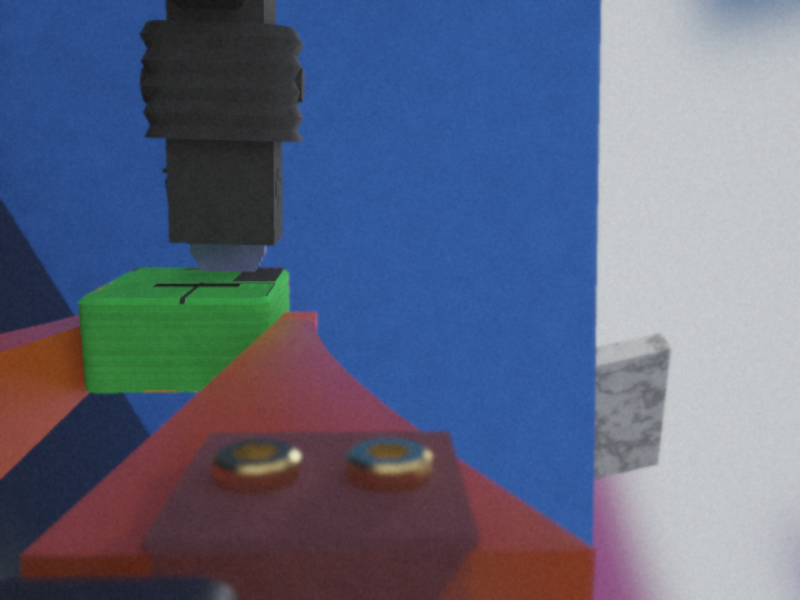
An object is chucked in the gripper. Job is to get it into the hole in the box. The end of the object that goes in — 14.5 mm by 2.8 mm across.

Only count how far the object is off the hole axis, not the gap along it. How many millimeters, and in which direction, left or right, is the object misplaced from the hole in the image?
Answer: 6 mm, right
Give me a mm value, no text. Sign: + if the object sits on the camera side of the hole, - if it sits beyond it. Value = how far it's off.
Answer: -13
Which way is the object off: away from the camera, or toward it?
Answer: away
